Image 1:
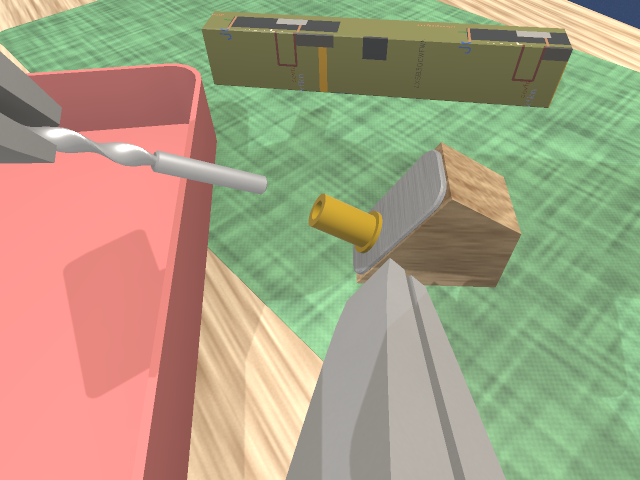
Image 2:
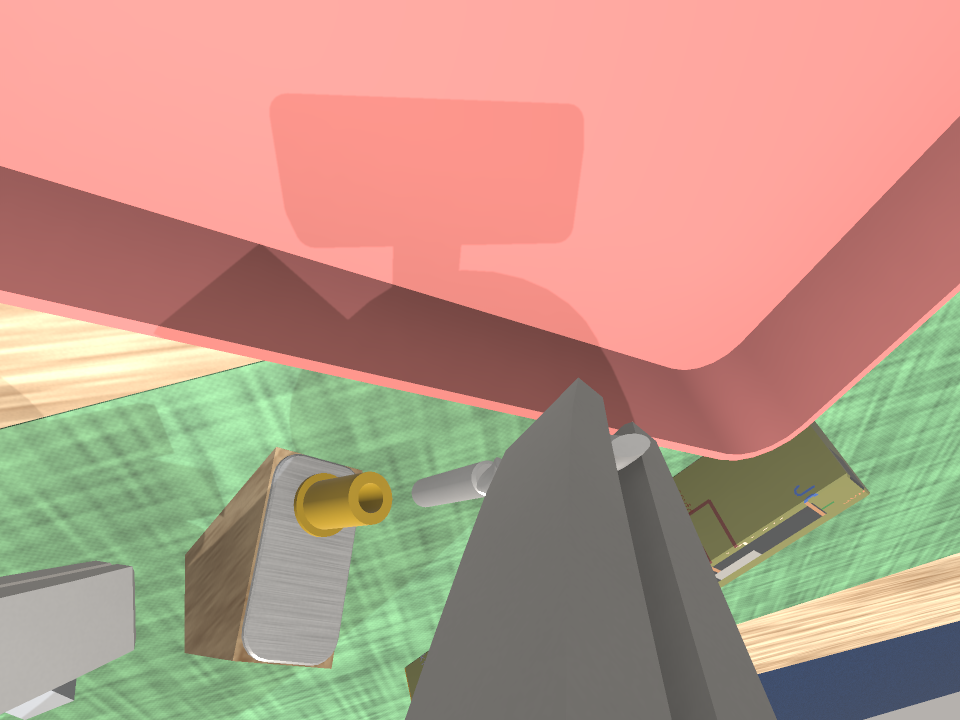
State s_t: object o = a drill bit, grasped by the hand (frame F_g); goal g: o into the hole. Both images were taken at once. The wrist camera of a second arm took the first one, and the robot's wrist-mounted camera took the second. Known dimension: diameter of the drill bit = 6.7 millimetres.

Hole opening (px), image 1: x=316, y=209
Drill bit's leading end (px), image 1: x=263, y=185
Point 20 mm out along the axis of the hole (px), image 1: x=268, y=188
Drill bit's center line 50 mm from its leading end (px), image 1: x=113, y=151
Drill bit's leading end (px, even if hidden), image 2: x=424, y=492
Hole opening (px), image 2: x=370, y=498
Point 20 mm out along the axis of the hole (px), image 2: x=419, y=491
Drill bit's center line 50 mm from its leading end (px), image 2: x=515, y=471
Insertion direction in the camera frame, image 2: [-0.67, 0.21, 0.71]
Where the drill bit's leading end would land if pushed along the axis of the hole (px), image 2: x=370, y=500
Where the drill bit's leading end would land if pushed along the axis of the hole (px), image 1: x=317, y=208

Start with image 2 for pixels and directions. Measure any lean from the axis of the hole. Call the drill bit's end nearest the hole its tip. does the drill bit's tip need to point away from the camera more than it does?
no

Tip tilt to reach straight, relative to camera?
20° toward the camera.
